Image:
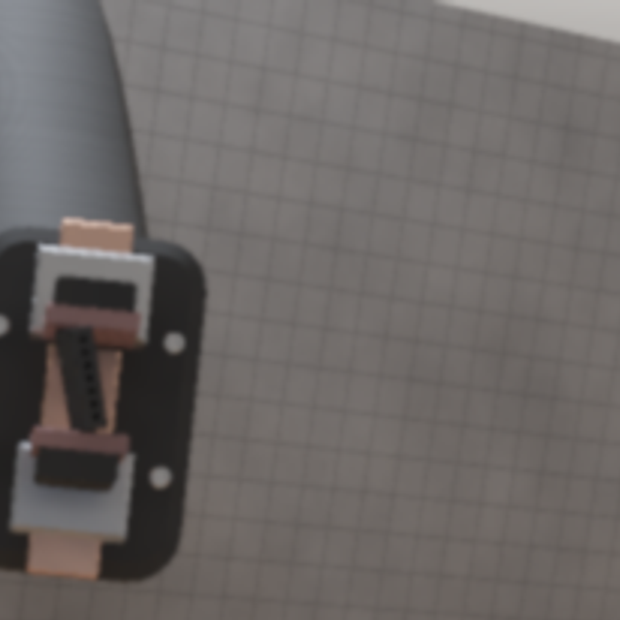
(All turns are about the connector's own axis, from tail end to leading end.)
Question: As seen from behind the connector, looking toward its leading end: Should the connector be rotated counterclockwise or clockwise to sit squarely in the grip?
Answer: Counterclockwise
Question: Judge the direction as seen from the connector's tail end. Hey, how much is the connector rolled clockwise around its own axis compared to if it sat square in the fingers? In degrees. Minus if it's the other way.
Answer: 16.3
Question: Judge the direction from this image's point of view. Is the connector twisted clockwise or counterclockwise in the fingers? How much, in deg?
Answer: Counterclockwise, 16.3 degrees
